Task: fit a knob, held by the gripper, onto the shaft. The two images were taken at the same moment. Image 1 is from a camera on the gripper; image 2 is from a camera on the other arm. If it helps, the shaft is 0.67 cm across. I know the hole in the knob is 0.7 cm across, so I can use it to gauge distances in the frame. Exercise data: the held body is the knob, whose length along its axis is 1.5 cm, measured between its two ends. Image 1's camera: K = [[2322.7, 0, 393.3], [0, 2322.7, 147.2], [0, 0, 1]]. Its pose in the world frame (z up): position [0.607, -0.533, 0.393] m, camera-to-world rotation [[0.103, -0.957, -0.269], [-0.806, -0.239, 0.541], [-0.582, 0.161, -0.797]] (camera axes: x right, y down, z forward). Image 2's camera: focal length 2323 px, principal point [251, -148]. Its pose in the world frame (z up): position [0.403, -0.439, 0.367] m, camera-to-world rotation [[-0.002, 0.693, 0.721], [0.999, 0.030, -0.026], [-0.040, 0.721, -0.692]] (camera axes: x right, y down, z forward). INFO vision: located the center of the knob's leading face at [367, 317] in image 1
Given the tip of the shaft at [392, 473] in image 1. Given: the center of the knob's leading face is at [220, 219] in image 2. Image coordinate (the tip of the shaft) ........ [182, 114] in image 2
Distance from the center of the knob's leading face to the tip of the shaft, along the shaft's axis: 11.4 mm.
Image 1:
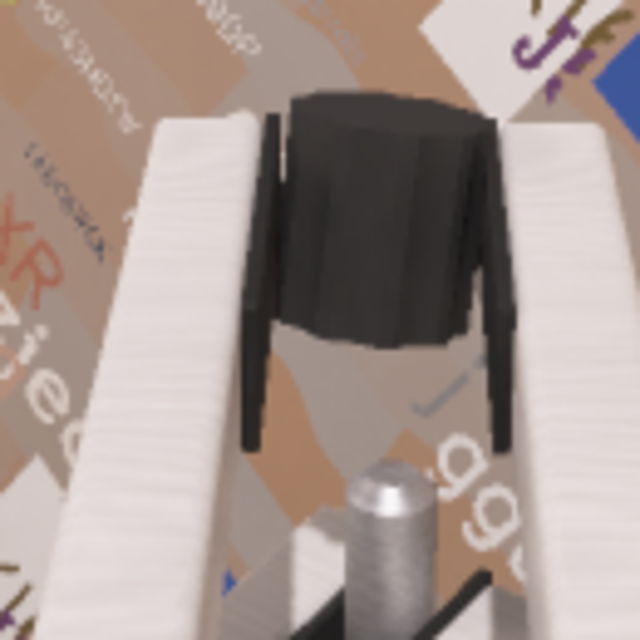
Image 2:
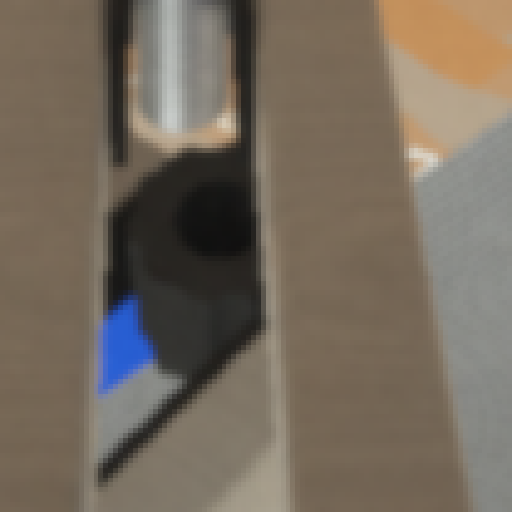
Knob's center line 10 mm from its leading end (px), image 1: [384, 181]
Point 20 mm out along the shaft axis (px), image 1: [396, 220]
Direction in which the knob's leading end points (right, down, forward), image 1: [-0.12, 0.97, 0.21]
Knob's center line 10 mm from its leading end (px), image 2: [224, 285]
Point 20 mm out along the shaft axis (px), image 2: [184, 299]
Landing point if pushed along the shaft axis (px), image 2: [220, 110]
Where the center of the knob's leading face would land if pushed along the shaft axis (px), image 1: [366, 458]

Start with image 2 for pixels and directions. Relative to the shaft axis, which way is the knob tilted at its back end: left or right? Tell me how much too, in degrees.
2° right

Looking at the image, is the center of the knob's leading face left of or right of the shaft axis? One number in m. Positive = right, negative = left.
+0.003

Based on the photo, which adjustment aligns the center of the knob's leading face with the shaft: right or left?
Left

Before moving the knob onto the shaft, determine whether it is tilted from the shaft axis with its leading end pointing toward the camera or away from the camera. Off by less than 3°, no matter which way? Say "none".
Toward

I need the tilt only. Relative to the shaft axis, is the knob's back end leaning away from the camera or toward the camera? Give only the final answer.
Away

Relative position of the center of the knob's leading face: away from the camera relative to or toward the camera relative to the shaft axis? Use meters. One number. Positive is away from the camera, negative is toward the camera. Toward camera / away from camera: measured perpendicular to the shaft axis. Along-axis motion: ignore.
0.000

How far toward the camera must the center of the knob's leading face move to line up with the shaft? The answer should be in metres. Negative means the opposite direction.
0.000

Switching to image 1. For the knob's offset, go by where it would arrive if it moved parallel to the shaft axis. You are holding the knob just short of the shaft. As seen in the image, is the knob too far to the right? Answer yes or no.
No

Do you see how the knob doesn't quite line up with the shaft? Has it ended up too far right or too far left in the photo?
It's ended up too far left.
